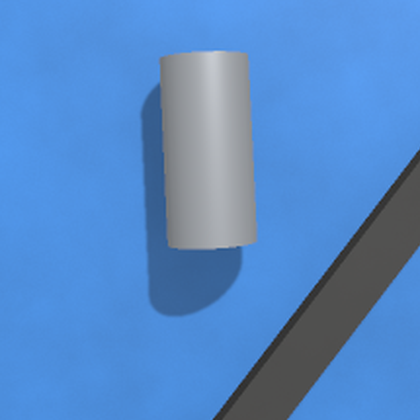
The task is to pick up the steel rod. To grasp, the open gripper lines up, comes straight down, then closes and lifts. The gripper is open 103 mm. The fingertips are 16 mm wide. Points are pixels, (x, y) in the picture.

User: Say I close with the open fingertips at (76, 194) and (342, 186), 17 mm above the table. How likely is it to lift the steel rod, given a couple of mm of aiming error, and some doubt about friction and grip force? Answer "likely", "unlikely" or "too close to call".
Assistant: likely
